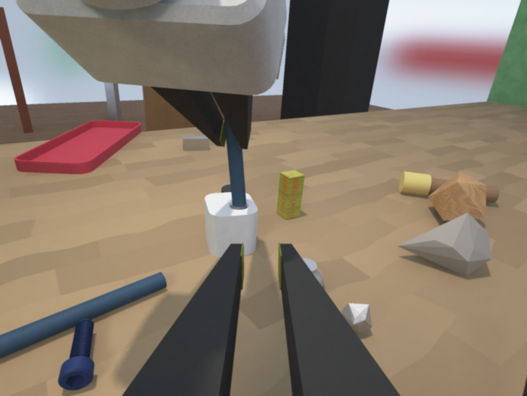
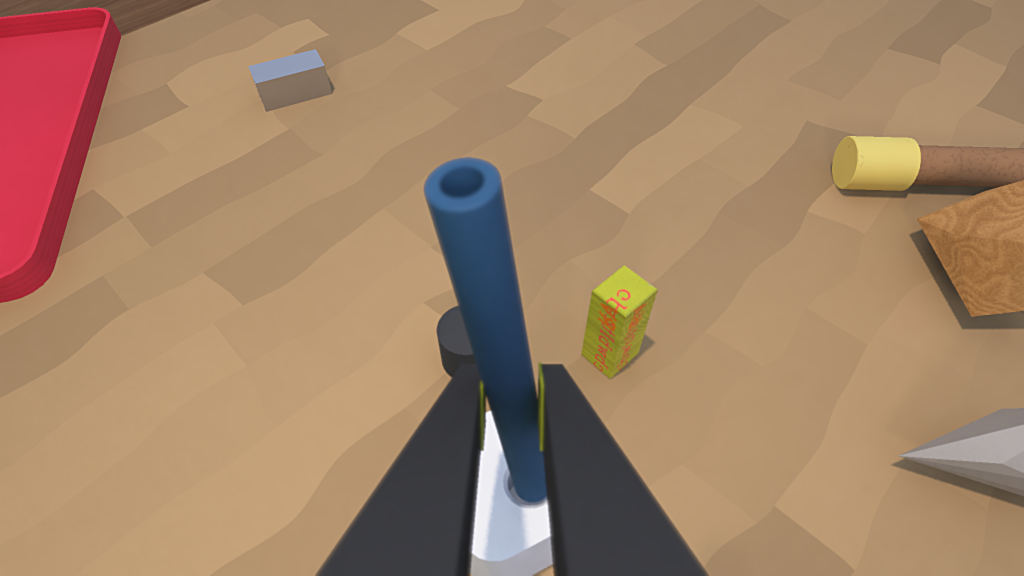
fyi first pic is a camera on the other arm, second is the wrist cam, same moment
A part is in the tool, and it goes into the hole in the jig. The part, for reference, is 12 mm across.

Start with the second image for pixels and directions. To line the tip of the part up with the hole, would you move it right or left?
Left
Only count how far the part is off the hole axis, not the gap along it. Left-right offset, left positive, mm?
-0.9 mm
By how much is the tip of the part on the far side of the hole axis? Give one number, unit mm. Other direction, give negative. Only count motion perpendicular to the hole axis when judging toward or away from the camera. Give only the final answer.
-1.3
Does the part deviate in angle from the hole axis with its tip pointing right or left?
Right
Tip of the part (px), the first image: (239, 204)
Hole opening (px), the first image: (238, 205)
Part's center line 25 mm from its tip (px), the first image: (237, 176)
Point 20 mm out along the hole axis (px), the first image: (239, 183)
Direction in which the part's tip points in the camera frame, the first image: [0.05, 0.91, 0.41]
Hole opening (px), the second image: (530, 481)
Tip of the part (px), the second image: (532, 483)
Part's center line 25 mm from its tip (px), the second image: (525, 451)
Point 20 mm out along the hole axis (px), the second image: (531, 456)
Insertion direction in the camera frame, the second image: [0.00, 0.61, 0.79]
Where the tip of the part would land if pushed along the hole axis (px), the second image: (532, 485)
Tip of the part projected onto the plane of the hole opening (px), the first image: (239, 206)
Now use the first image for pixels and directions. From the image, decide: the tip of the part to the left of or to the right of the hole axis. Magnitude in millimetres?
Right, 0.4 mm
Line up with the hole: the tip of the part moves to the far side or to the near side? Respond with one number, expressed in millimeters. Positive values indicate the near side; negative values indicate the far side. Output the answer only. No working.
-1.5
